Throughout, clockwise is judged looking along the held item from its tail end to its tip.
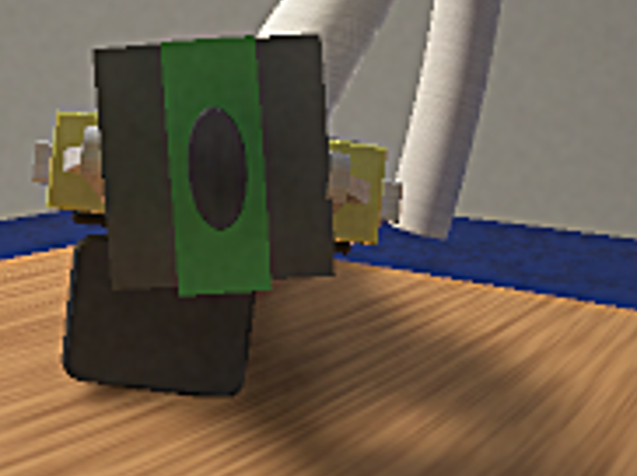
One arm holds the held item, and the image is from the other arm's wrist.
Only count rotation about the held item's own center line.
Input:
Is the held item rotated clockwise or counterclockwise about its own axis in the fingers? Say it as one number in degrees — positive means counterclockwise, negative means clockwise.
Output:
-10
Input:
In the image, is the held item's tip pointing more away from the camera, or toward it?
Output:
toward
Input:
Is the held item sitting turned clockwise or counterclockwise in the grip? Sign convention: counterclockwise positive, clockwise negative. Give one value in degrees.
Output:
-10
